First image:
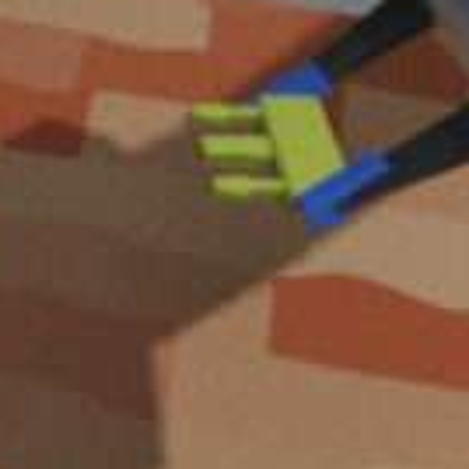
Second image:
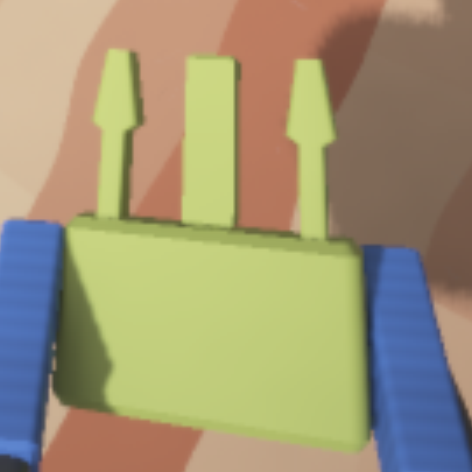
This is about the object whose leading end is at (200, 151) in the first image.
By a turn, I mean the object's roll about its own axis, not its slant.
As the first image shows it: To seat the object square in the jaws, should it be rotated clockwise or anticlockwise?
Anticlockwise
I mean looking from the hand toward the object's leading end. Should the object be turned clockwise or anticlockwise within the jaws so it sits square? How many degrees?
15° clockwise
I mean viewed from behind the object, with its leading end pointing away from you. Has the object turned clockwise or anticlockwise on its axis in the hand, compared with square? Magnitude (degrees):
15° anticlockwise
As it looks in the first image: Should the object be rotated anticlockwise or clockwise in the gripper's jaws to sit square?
Anticlockwise
